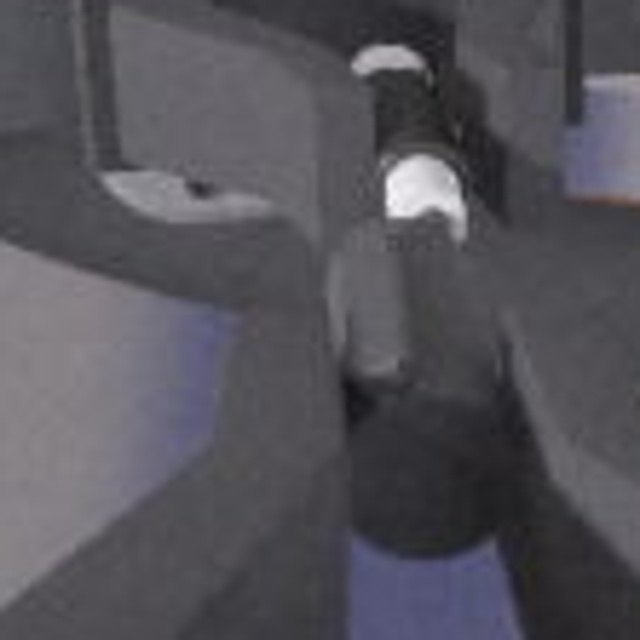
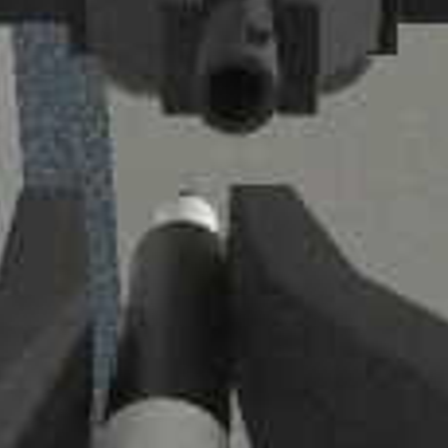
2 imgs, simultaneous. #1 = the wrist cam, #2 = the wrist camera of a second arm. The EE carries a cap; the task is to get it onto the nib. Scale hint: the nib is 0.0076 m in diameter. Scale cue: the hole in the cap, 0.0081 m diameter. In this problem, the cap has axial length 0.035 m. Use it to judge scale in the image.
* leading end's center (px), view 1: (399, 283)
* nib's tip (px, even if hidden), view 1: (439, 248)
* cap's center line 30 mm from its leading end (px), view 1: (423, 449)
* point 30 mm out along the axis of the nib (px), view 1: (478, 373)
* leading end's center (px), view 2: (235, 94)
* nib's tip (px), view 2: (188, 199)
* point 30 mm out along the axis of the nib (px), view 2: (194, 117)
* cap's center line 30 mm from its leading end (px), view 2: (239, 39)
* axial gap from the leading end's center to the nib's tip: 24 mm
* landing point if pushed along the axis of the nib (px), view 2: (236, 157)
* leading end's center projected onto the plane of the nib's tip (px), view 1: (379, 195)
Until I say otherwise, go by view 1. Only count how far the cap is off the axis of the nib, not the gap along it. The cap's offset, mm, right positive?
-4 mm
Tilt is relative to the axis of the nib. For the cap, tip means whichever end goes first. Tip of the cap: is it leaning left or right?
Right.
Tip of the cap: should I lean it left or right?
Left.
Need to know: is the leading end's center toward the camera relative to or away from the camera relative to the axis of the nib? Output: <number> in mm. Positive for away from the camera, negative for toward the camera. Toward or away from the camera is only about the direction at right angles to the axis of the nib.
-7
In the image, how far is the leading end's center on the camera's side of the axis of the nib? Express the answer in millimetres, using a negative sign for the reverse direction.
7
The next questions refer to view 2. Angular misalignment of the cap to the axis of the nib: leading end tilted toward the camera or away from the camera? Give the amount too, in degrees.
toward, 1 degree
